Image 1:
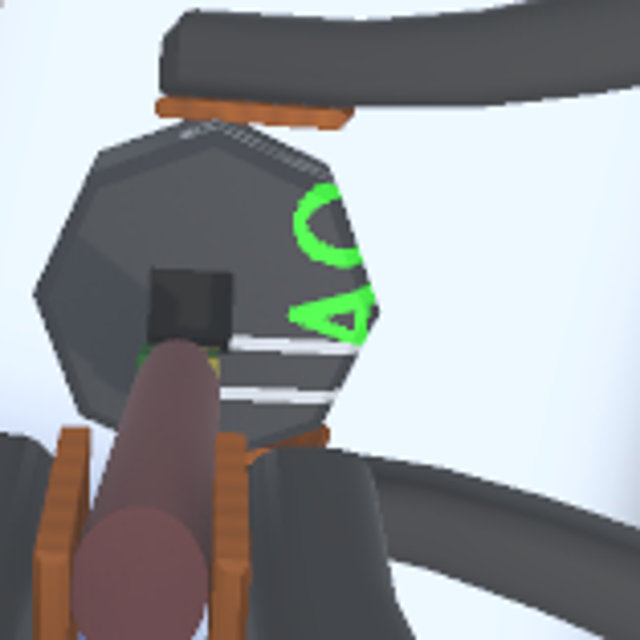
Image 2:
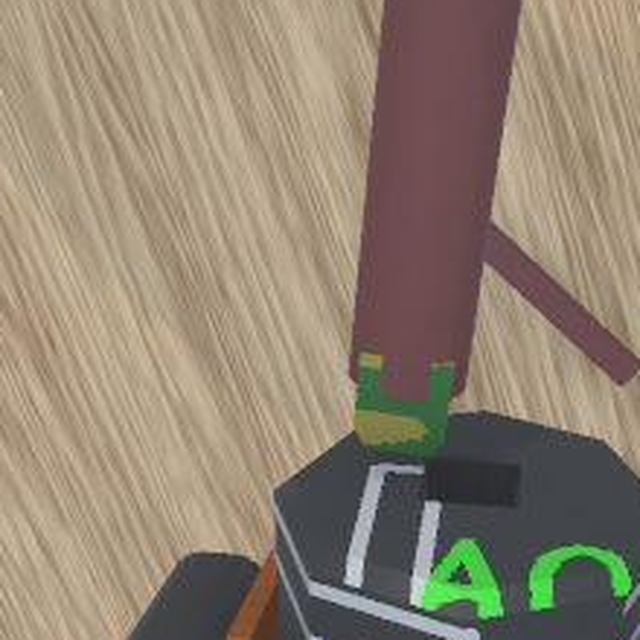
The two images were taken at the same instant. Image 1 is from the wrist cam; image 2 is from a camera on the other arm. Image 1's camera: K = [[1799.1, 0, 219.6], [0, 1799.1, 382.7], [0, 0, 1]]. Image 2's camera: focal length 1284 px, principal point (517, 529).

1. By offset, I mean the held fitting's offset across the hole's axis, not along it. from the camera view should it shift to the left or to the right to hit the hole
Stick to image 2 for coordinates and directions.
to the right
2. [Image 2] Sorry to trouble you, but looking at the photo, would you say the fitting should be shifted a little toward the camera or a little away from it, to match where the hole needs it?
toward
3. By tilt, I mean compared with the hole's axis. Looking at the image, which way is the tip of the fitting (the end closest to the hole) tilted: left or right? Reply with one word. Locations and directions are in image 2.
left
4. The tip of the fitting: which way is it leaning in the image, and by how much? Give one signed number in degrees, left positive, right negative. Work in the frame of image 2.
4.9°
